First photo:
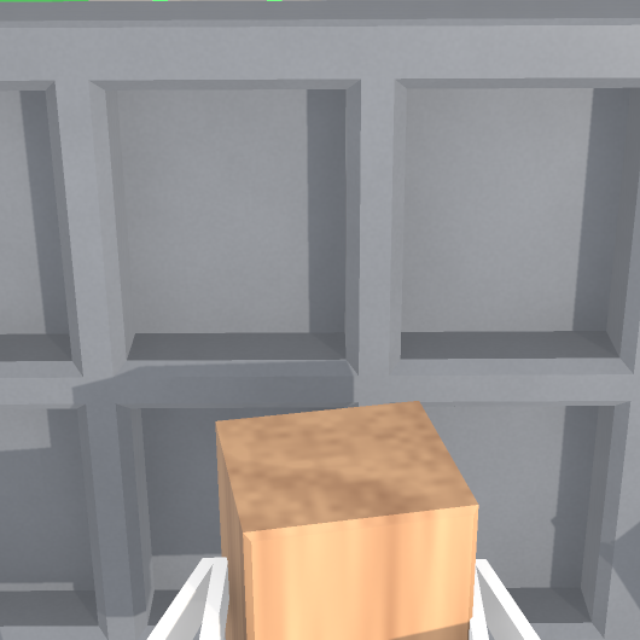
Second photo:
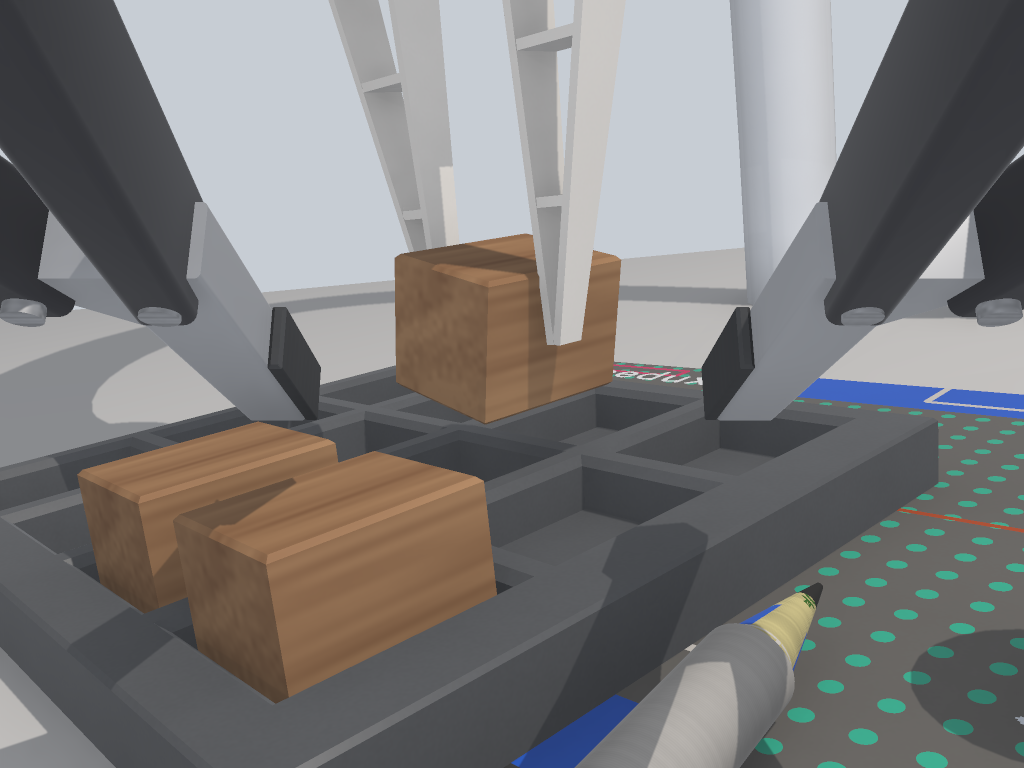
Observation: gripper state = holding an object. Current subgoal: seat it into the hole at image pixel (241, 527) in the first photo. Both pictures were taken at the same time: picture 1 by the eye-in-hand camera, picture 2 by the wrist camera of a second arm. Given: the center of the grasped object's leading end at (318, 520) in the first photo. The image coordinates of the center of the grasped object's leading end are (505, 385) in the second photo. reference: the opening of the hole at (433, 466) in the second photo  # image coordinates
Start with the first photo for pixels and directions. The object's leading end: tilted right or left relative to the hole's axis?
left
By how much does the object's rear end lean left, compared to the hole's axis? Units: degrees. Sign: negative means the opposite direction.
-11
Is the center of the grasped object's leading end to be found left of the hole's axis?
no
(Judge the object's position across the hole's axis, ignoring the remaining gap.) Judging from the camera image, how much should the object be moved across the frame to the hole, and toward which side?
12.4 mm toward the left
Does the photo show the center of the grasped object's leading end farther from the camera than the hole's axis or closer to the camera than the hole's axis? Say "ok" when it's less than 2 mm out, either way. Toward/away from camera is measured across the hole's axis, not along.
closer
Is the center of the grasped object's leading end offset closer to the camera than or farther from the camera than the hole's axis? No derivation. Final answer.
closer
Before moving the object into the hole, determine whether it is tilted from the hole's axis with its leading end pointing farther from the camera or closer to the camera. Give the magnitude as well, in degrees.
farther, 1°
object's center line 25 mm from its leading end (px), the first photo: (353, 621)
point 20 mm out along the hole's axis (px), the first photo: (234, 600)
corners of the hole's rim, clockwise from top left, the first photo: (128, 414), (346, 413), (345, 631), (146, 632)
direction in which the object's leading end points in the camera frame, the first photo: [-0.20, -0.40, 0.89]
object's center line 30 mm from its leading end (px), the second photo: (509, 257)
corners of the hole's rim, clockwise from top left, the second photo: (311, 481), (458, 432), (553, 452), (401, 510)
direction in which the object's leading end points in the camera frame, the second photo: [-0.03, 0.93, 0.36]
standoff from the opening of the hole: 17.9 mm
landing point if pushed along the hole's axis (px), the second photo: (513, 459)
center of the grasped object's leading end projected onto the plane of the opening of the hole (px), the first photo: (318, 459)
